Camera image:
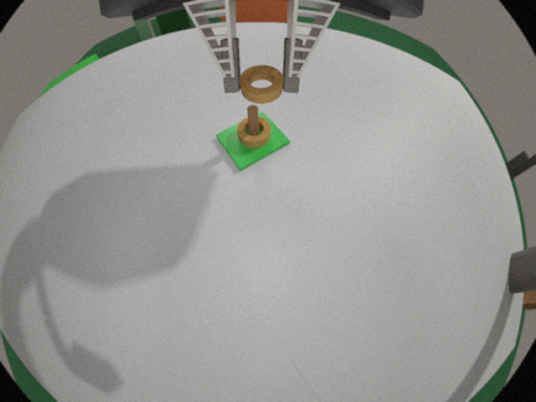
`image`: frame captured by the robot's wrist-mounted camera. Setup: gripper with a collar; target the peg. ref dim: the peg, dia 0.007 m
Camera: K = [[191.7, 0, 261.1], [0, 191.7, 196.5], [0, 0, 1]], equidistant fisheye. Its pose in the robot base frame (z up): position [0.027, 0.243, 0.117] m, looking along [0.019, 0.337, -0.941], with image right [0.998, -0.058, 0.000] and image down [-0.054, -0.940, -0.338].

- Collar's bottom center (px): (261, 88)
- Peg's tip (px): (252, 106)
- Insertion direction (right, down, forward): [0.00, 0.34, 0.94]
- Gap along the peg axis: 13.7 mm
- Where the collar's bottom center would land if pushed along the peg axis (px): (261, 105)
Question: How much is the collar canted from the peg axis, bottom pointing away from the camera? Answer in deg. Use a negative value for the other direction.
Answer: 10
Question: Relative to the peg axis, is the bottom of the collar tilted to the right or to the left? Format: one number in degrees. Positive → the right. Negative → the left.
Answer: 2
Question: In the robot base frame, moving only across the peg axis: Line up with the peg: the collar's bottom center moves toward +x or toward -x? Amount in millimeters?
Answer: -x, 5.7 mm
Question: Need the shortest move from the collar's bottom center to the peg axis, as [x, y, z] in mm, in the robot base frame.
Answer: [-5.7, -1.2, 0.0]
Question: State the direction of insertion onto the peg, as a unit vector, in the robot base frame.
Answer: [0.00, 0.00, -1.00]
